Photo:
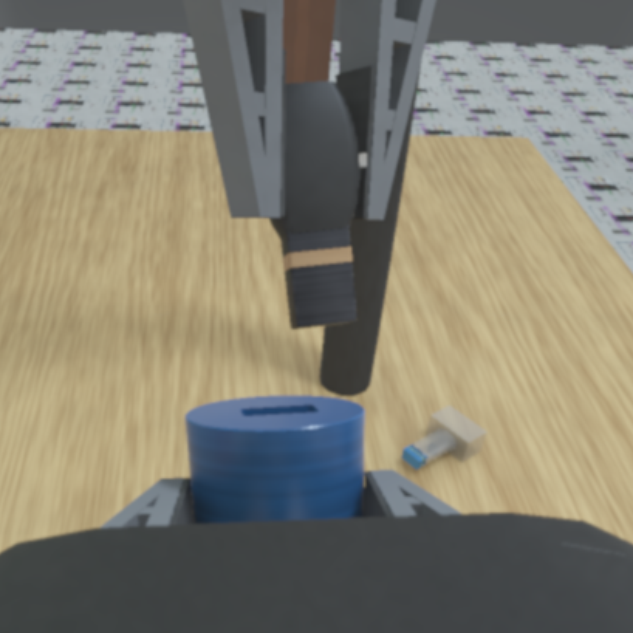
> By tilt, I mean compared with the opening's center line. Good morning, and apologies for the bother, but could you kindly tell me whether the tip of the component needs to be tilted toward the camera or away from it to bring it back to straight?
Away
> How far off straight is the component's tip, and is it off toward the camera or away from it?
7°, toward the camera
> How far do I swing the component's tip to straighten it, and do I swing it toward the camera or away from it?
7°, away from the camera
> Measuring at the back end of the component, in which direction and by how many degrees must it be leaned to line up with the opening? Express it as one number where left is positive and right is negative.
-5°
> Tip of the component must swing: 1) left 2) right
1
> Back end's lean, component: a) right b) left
b
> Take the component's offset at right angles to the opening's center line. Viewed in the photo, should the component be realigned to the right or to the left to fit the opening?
Left
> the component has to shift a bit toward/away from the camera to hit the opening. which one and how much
toward, 22 mm
